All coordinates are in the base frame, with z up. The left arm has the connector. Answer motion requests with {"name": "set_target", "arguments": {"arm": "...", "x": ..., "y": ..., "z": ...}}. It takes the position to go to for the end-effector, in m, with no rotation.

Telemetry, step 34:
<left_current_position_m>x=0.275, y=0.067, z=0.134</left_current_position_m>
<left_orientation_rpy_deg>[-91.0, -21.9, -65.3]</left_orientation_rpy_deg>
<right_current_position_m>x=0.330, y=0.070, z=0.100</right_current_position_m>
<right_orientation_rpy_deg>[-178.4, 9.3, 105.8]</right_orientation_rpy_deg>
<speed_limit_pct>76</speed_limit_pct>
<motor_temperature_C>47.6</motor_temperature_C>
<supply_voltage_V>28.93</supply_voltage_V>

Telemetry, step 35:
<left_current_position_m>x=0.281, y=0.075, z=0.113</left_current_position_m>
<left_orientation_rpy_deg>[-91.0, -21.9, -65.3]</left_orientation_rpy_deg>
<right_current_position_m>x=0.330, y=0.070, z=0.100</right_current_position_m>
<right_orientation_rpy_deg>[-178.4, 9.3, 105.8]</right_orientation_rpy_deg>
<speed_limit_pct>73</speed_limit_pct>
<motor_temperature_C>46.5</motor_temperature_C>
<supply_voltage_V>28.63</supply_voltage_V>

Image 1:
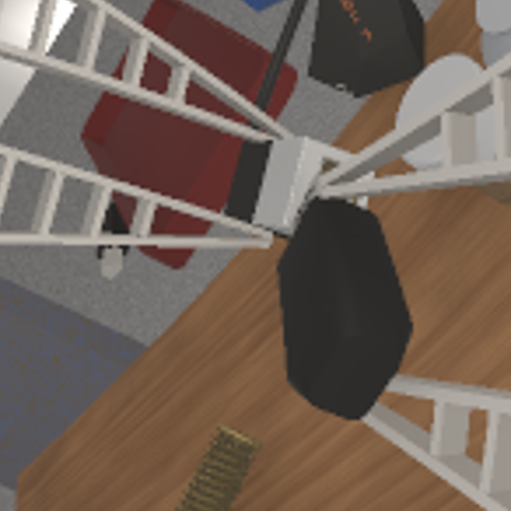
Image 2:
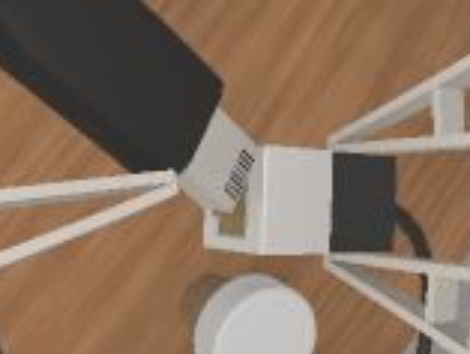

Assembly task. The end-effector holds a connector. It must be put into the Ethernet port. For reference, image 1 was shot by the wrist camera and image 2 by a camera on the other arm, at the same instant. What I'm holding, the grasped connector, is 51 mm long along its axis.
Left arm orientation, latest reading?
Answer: [-91.0, -21.9, -65.3]
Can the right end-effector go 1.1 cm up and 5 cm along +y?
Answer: {"name": "set_target", "arguments": {"arm": "right", "x": 0.330, "y": 0.120, "z": 0.111}}
